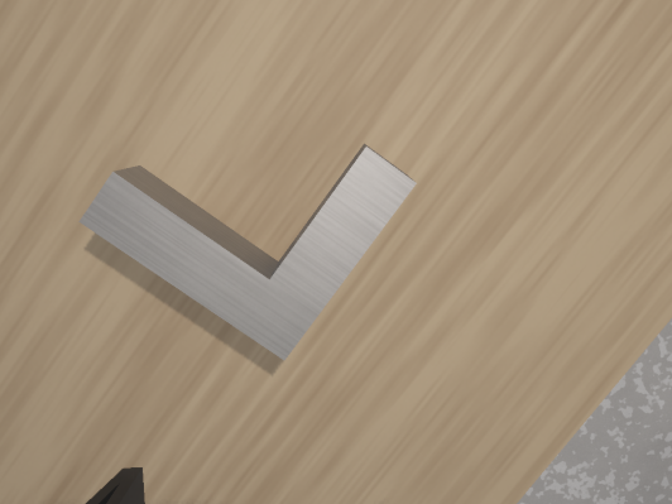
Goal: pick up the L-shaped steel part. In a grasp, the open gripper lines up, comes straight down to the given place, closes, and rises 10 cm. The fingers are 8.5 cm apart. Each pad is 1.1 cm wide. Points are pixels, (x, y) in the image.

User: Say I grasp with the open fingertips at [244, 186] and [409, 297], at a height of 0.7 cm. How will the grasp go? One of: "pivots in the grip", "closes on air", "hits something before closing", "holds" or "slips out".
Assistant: holds
